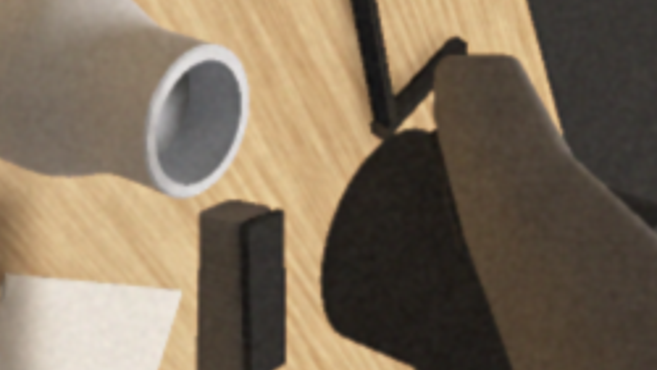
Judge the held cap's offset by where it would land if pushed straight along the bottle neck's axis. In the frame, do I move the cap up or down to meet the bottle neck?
up
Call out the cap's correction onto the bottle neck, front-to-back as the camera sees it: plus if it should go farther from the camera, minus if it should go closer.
+3.6 mm
